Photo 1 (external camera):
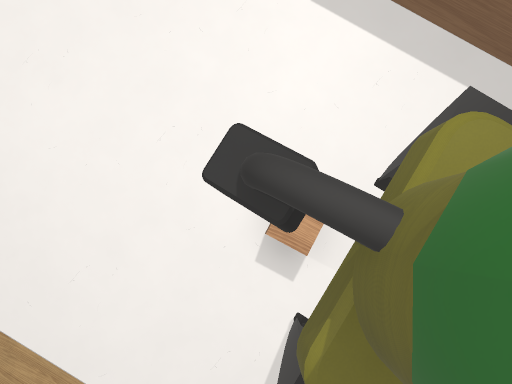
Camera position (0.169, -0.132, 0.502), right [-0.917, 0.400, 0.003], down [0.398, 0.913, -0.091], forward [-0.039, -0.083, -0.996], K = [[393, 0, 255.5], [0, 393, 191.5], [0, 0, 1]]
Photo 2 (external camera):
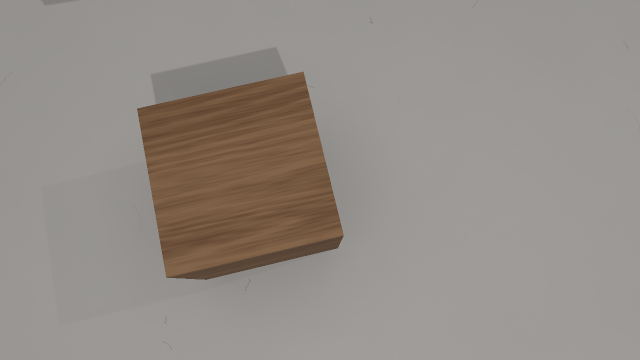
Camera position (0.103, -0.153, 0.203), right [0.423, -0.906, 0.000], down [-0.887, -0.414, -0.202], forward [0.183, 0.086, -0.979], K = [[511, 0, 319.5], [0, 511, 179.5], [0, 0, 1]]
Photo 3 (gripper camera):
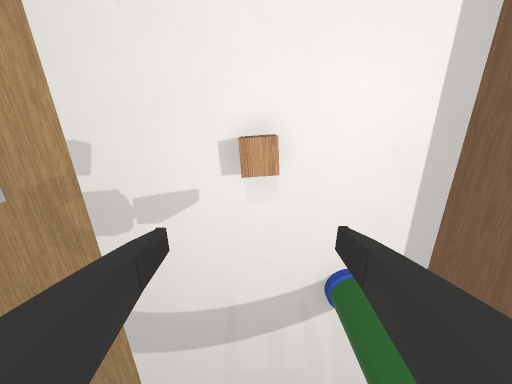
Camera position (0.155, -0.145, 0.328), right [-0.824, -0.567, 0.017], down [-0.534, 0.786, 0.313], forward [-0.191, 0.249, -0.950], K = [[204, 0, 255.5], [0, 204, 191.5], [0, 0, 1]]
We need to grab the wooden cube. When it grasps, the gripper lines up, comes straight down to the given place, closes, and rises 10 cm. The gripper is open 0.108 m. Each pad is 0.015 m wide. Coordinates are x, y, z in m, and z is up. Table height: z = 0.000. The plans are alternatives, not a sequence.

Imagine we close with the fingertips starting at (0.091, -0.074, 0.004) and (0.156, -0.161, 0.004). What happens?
It's held firmly, and lifts cleanly.

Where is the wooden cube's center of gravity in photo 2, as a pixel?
(249, 186)

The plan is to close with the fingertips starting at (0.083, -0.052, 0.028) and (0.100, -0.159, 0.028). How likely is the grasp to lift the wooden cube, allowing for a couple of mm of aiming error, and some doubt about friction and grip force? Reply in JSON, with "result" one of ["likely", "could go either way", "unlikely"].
{"result": "unlikely"}

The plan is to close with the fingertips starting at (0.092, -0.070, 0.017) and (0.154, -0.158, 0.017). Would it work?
Yes

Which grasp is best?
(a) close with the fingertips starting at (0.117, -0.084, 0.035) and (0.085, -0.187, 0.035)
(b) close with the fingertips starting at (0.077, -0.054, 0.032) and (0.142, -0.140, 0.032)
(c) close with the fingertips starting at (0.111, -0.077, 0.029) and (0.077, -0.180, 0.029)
(b)

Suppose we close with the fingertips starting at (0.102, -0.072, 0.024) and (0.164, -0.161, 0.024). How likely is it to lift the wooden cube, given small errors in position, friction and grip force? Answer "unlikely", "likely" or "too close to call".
likely

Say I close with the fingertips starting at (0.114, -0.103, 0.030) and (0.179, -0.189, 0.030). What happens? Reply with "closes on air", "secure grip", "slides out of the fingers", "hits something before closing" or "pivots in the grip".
hits something before closing

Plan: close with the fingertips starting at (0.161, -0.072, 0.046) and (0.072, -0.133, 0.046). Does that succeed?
Yes

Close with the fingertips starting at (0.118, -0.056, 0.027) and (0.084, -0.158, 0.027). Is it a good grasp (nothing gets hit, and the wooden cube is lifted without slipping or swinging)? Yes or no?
No
